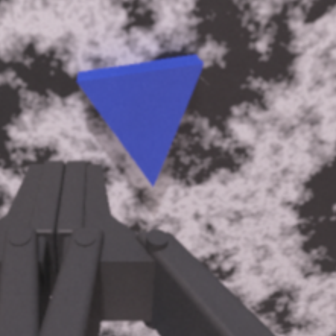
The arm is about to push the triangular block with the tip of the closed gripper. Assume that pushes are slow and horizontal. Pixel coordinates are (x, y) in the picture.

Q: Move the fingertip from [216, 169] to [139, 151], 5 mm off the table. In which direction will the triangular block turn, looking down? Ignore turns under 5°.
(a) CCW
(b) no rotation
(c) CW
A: c
